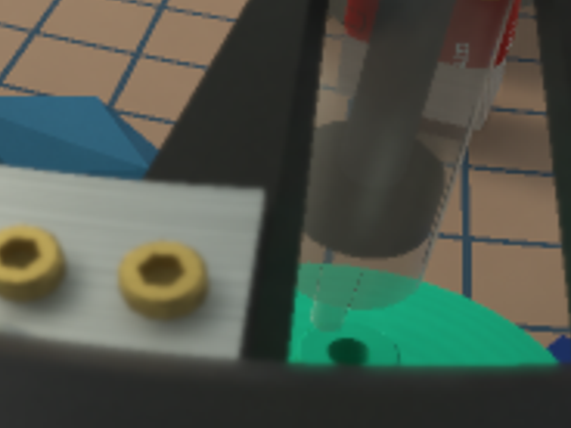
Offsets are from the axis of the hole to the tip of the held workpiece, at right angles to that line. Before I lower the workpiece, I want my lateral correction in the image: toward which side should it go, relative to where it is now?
The right.
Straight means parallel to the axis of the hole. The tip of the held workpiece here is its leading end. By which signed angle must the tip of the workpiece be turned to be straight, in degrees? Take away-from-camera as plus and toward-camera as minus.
-4°
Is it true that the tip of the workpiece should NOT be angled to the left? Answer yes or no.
yes
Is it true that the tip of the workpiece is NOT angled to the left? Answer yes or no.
no
